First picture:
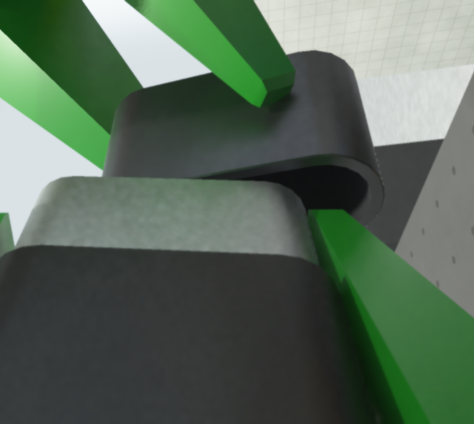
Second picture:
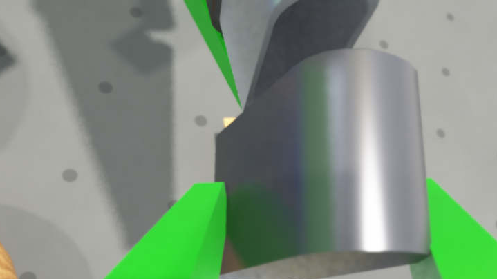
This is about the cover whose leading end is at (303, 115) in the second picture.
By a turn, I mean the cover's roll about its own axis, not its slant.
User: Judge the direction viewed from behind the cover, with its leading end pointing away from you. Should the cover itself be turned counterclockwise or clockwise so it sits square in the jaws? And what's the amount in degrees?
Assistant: counterclockwise, 32°
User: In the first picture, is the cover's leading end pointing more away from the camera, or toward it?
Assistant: toward
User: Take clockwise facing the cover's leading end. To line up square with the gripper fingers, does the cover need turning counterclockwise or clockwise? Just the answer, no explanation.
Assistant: clockwise
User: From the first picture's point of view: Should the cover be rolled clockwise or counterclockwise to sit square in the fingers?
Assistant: clockwise
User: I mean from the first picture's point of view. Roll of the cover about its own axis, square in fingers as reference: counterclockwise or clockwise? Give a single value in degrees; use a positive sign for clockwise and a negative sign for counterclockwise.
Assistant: -32
